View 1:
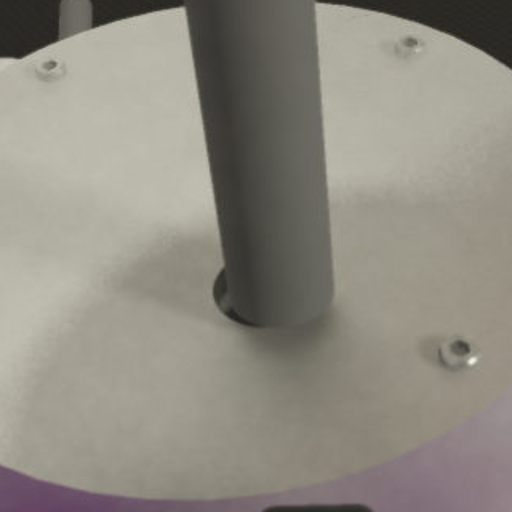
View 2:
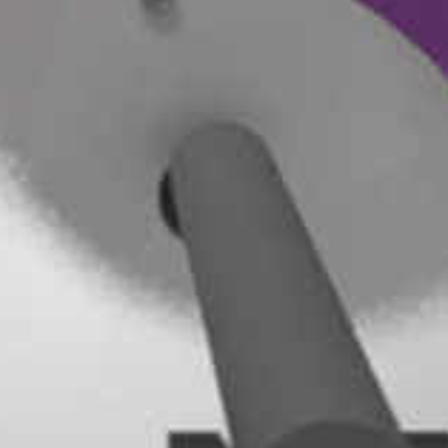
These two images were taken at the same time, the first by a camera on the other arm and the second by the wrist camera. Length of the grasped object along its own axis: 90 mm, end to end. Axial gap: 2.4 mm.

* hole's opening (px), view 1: (267, 286)
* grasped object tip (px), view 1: (281, 291)
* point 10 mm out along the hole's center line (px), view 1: (260, 232)
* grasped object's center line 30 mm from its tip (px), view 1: (259, 91)
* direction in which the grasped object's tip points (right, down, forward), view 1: [0.07, 0.75, 0.66]
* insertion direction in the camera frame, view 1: [0.06, 0.69, 0.72]
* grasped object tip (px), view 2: (222, 172)
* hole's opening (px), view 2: (213, 198)
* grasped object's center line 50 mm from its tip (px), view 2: (270, 312)
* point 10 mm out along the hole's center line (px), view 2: (224, 216)
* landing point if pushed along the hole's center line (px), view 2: (219, 169)
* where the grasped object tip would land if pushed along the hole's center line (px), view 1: (283, 304)
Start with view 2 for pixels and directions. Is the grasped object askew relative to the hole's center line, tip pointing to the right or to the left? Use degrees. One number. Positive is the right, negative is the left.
3.1
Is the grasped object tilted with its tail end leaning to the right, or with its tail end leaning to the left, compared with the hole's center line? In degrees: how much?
left, 3.1 degrees
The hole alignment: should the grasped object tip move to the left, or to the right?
left
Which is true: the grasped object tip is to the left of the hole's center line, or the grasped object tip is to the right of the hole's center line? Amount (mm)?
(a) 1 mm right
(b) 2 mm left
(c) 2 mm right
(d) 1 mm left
a
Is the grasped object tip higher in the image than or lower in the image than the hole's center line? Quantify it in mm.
higher, 4 mm
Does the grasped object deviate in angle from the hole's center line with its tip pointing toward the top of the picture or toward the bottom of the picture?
up
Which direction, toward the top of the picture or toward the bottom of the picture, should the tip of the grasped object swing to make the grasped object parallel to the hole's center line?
down
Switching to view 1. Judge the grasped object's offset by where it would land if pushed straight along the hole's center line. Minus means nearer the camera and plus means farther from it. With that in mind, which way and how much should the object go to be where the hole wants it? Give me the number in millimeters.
+4 mm
